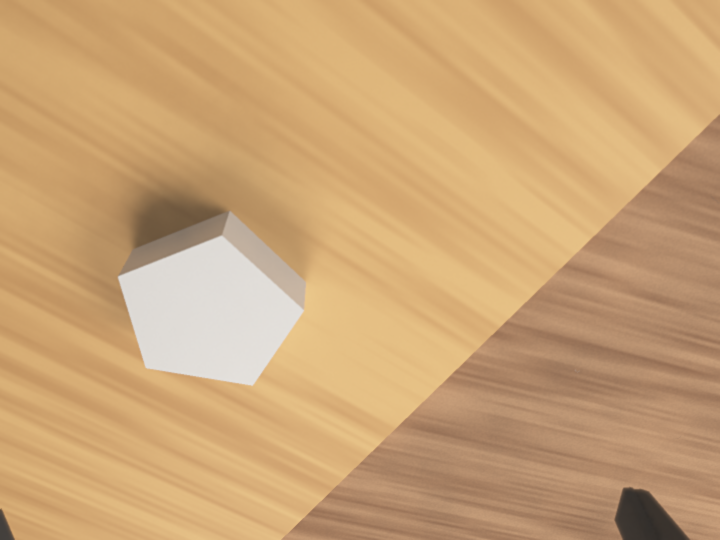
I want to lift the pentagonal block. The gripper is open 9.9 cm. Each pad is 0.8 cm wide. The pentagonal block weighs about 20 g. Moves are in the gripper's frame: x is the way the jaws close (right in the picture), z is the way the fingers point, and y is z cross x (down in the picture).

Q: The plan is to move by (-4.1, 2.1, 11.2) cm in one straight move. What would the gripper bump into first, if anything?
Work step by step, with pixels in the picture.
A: Path of the gripper's tip: (316, 513) to (201, 275)
Height above the table: 8.8 cm to -2.4 cm
After 9.6 cm, a finger hits the table at (387, 288).
Answer: The table

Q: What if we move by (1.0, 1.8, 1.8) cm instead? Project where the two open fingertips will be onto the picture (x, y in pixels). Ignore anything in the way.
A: (124, 505) and (617, 488)

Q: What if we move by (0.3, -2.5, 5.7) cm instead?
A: (100, 224) and (555, 213)
